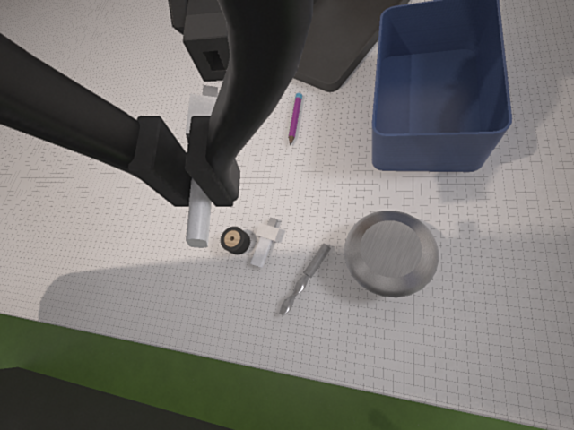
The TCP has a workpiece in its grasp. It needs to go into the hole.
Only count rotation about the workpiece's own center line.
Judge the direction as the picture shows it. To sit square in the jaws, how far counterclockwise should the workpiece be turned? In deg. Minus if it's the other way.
13
